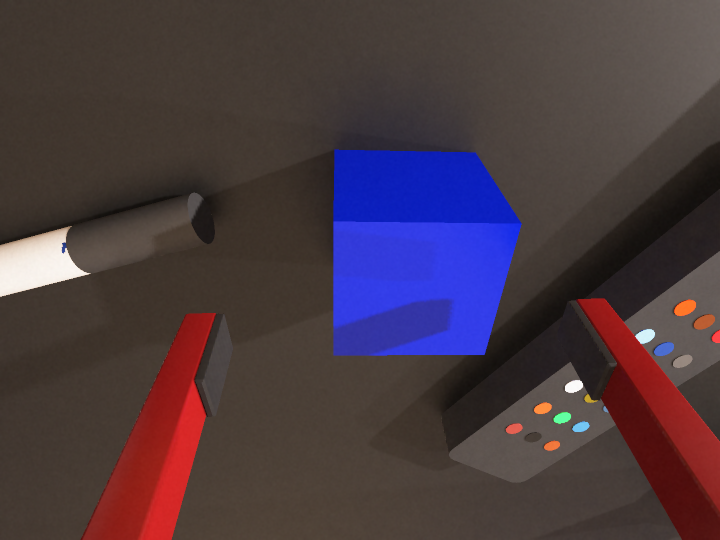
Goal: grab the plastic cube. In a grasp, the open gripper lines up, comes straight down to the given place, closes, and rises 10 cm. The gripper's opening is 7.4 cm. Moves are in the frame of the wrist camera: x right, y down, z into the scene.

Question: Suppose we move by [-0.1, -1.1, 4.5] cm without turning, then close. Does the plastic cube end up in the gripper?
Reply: Yes
